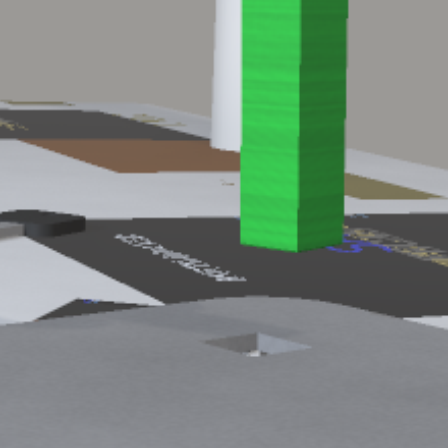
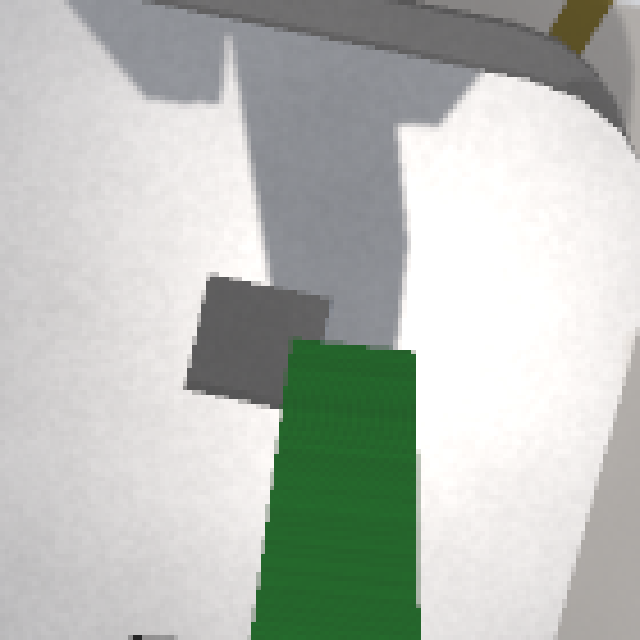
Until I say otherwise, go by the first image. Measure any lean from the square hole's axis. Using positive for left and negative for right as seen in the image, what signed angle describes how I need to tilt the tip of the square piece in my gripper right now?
2°
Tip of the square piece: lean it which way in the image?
Left
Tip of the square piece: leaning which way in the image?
Right
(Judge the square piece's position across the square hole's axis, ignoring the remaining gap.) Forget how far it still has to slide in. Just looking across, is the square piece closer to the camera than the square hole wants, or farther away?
farther away
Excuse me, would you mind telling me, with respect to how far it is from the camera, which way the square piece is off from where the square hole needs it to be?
Too far from the camera
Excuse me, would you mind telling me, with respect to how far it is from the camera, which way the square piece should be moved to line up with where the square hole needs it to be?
Nearer the camera
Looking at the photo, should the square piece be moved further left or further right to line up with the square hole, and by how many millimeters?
Further left, 3.8 mm
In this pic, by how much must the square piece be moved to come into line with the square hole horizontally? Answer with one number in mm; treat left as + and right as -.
+3.8 mm
